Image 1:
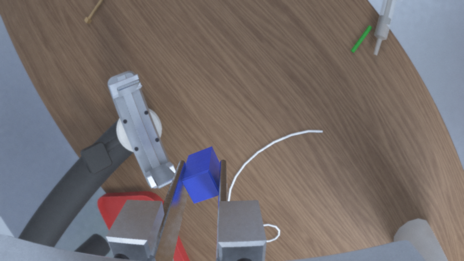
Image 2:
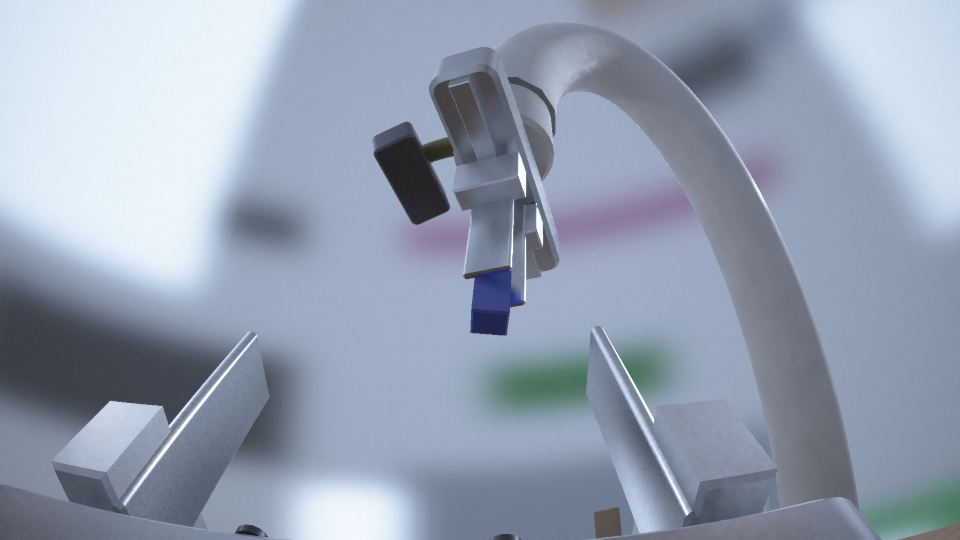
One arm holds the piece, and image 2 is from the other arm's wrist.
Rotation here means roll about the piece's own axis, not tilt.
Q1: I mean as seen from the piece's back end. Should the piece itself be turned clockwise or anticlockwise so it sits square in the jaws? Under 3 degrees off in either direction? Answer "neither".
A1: clockwise

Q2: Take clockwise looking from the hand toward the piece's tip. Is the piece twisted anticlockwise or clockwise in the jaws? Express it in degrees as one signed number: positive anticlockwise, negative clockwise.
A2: 21

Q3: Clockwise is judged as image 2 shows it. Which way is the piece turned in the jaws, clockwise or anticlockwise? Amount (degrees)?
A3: 21 degrees clockwise
